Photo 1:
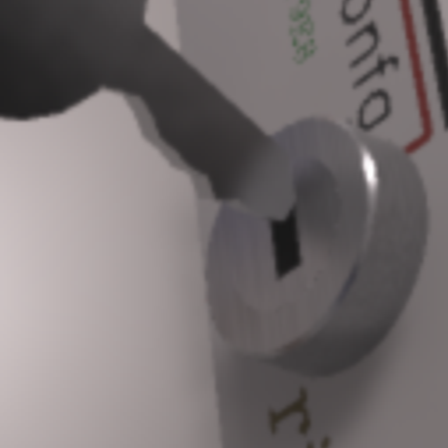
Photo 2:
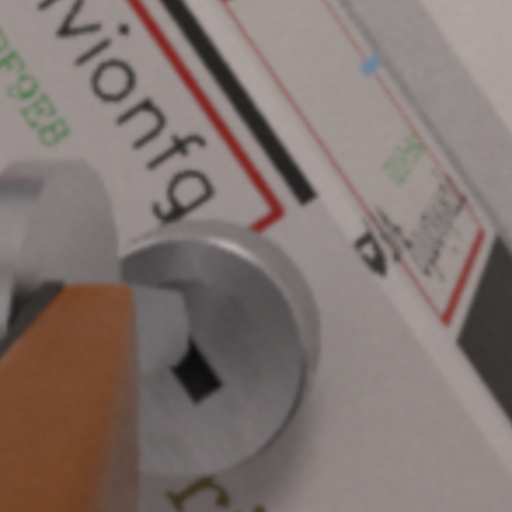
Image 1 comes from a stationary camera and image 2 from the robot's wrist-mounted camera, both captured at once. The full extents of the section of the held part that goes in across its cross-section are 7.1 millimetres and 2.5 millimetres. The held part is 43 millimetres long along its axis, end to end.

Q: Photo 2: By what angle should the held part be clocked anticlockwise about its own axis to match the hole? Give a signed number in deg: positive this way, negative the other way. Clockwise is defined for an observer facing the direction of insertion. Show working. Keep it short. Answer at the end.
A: Across its leading end, its midline runs from (172, 351) to (174, 324)
Matched to the hole, that would run from (179, 349) to (166, 326)
So it's rolled about 35° clockwise
Final answer: 35
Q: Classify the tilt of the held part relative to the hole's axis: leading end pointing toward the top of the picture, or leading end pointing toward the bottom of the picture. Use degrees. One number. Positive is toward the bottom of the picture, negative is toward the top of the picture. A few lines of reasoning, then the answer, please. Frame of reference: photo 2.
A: Leading end at (173, 337)
30 mm back along its center line: (50, 328)
If it were straight, that would be at (55, 463)
The difference has a component of 128.8 px toward the top of the picture
At about 14.94 px/mm, that's 128.8 / 14.94 = 8.6 mm
Its tail end leans asin(8.6 / 30) = 17° that way, so its leading end points toward the bottom of the picture
Final answer: 17
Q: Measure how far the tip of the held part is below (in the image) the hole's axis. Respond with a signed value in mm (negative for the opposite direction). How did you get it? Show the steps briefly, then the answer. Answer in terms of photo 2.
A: Leading end at (173, 337), hole at (184, 357)
Gap along the axis ≈ 0.5 mm
Pushed straight in, it lands at (174, 336)
Its miss has a component of 21.6 px toward the top of the picture
Scale that way ≈ 11.96 px/mm
Offset = 21.6 / 11.96 = 1.8 mm
Final answer: -1.8
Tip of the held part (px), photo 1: (280, 209)
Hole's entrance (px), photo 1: (284, 233)
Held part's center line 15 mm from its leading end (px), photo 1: (160, 101)
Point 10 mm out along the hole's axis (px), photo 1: (191, 195)
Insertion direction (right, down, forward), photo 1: [0.69, 0.38, 0.62]
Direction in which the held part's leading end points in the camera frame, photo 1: [0.60, 0.63, 0.50]
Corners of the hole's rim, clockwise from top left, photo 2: (143, 330), (172, 310), (224, 385), (195, 405)
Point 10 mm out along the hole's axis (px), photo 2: (151, 395)
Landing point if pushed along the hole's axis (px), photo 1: (285, 211)
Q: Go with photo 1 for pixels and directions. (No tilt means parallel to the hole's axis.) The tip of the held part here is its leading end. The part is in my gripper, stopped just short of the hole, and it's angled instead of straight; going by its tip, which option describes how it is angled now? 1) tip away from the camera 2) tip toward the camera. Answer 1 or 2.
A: 2
